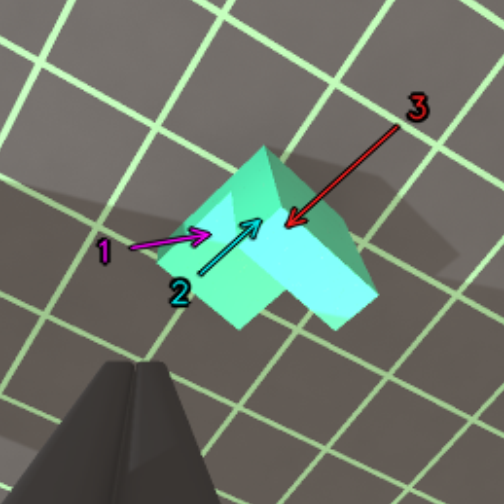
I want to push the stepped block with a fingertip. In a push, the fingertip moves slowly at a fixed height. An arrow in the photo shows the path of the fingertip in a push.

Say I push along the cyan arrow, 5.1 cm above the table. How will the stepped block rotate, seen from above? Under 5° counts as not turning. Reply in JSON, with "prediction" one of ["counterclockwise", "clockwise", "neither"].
{"prediction": "clockwise"}
